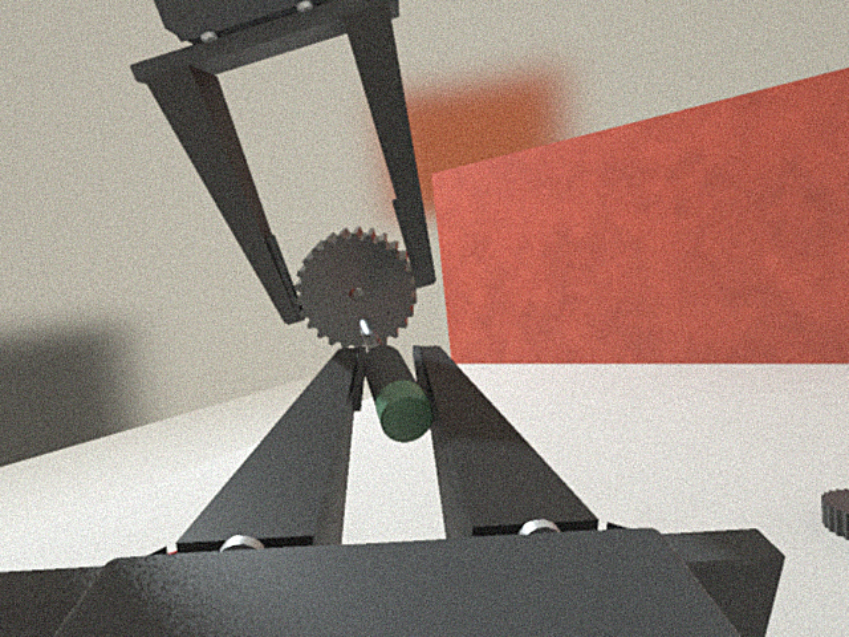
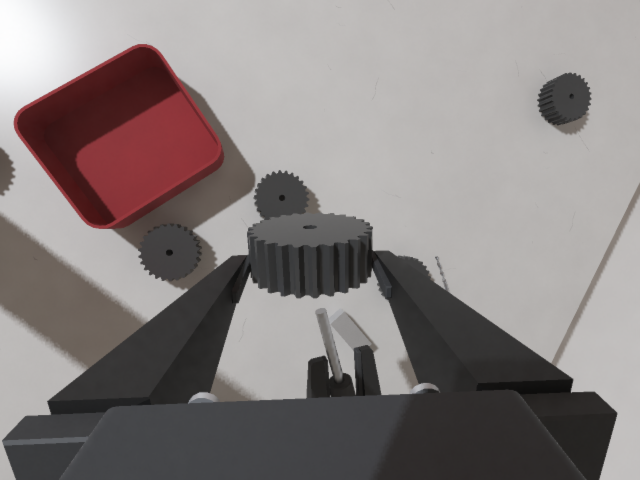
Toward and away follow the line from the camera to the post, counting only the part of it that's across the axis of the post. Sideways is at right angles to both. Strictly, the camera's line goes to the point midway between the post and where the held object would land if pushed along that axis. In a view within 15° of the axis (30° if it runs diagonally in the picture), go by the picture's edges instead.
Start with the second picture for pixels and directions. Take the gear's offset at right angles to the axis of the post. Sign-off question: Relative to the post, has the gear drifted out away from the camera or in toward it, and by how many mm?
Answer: In toward the camera, 6.3 mm

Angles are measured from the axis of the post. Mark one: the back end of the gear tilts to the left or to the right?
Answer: right

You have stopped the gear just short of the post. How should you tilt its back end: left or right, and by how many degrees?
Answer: Left, 12°

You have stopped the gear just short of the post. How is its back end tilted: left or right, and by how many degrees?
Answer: Right, 12°
